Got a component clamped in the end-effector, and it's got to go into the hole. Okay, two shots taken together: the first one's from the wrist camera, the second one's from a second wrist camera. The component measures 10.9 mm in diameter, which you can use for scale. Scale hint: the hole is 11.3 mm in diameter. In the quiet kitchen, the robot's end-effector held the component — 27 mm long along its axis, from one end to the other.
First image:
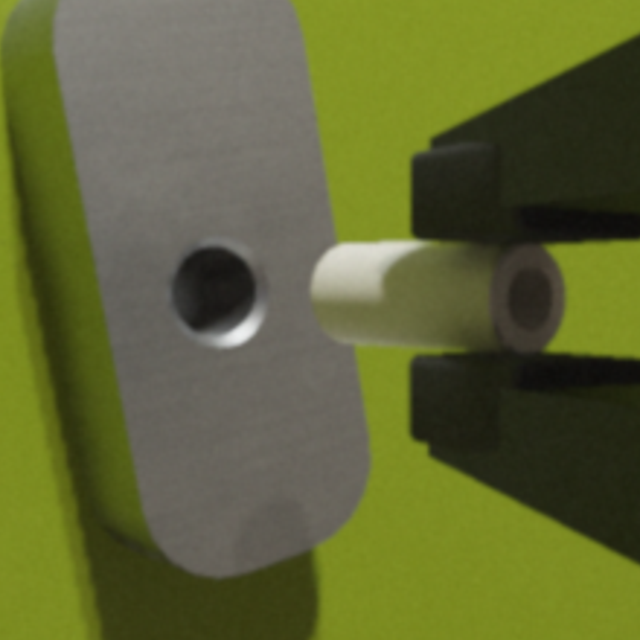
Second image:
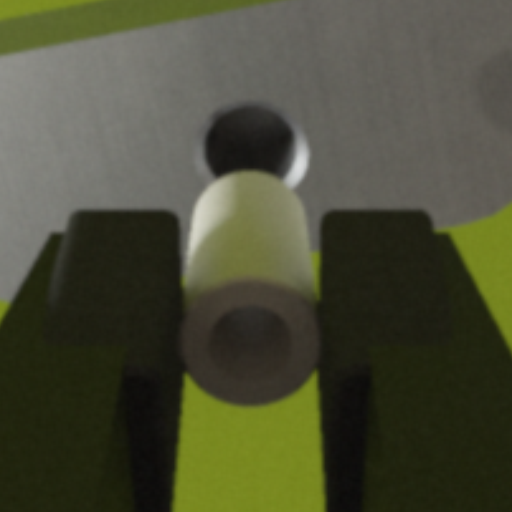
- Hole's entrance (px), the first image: (219, 291)
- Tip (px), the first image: (351, 293)
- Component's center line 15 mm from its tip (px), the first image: (445, 296)
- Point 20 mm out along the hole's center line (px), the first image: (303, 293)
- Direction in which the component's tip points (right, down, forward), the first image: [-0.74, -0.03, 0.67]
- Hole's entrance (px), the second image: (250, 153)
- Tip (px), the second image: (249, 224)
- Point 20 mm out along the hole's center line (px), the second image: (249, 229)
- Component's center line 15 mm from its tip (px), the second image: (250, 283)
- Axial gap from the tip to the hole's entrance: 25 mm
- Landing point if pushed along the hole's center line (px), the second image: (250, 129)
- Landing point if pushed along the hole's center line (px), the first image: (242, 291)
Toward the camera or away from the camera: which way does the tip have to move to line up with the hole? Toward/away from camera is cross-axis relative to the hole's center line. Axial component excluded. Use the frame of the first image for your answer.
Toward
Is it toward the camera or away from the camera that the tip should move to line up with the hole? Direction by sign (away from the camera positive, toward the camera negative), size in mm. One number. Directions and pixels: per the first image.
-3
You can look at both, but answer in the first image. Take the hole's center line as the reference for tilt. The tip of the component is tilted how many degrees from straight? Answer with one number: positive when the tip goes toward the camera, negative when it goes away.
+7°
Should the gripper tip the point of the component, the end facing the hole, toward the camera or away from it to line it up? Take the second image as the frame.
Toward the camera
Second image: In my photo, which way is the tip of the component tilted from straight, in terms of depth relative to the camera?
Away from the camera
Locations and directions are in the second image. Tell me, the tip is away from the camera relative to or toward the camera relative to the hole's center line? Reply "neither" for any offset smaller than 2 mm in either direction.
Toward
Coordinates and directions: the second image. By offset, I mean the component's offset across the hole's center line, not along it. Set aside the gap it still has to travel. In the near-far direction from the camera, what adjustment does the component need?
Move it farther from the camera.
